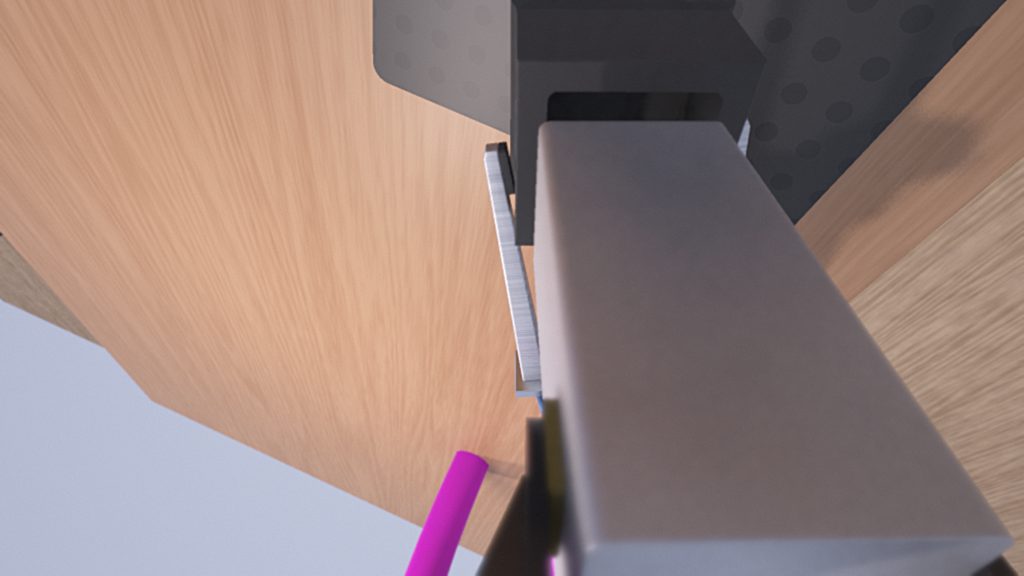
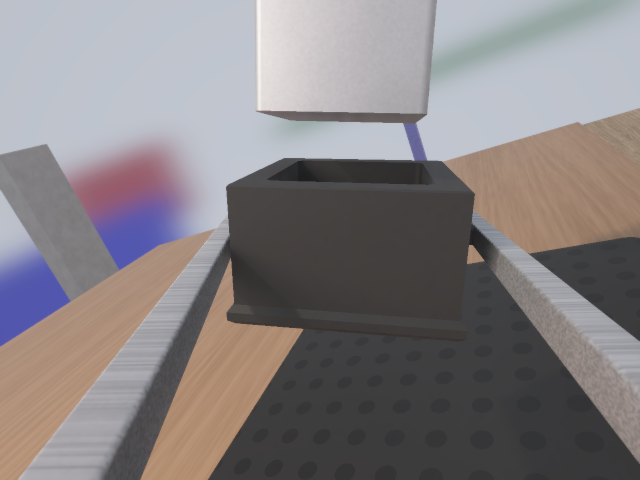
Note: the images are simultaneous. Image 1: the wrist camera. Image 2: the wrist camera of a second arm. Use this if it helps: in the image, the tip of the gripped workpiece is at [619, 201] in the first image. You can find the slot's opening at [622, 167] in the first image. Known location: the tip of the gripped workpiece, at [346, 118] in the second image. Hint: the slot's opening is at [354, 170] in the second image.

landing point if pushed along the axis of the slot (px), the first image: [612, 167]

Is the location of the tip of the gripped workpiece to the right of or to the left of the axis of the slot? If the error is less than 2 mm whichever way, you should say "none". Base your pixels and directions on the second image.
left

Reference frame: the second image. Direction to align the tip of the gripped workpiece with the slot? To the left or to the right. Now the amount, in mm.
2.5 mm right
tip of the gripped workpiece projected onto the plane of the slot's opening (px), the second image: [345, 170]

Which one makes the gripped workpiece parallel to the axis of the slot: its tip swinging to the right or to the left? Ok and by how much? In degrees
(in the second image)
1° right

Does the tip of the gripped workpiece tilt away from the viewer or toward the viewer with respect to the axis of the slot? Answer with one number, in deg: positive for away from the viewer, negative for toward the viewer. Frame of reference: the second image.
-5

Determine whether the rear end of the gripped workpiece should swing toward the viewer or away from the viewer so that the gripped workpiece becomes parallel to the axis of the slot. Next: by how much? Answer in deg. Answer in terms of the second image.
5° toward
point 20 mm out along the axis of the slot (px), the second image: [356, 90]
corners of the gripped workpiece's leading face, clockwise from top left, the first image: [539, 121], [726, 121], [684, 265], [533, 266]
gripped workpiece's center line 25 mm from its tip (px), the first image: [641, 273]
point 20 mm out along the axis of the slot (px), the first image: [635, 220]
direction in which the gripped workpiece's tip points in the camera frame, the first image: [-0.01, -0.67, 0.75]
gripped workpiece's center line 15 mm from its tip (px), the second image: [348, 55]

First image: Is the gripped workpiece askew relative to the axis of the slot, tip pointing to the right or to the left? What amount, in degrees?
2° left

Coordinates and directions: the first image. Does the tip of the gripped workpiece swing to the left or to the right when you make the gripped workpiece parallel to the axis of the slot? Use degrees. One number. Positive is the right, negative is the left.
2
